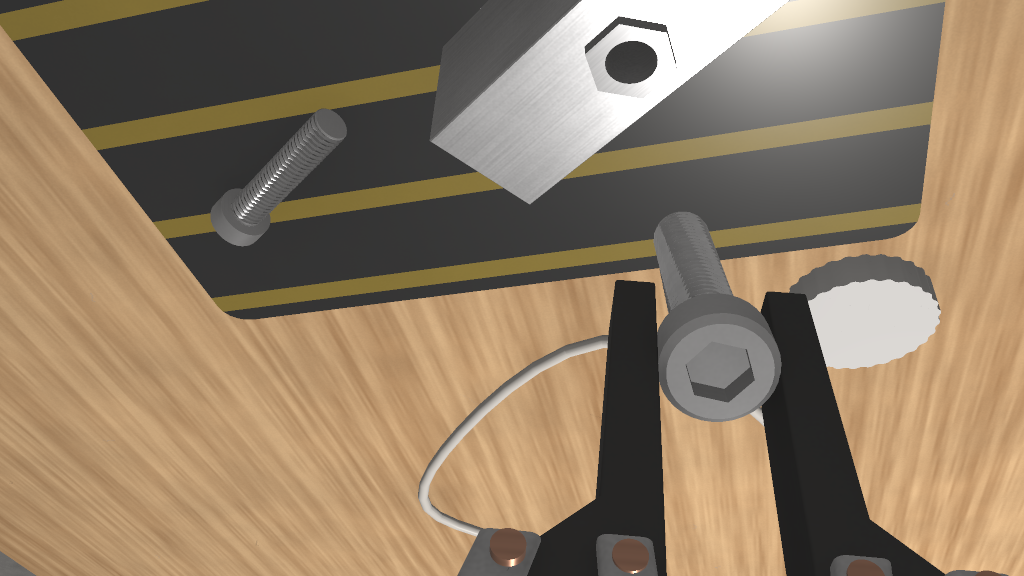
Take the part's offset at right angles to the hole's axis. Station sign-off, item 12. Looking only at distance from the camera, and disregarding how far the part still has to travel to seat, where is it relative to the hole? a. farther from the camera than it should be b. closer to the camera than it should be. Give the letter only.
a
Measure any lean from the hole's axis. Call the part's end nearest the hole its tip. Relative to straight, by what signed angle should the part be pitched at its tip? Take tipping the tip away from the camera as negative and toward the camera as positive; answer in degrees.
+28.1°
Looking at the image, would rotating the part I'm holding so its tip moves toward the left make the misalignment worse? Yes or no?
Yes
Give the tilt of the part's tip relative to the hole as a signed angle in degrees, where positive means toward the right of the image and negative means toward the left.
-2.7°
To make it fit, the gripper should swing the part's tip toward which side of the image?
Right
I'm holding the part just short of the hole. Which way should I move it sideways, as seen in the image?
Left.
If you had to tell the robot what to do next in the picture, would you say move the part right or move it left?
I'd say move it left.
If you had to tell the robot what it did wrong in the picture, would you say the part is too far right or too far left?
I'd say it's too far right.
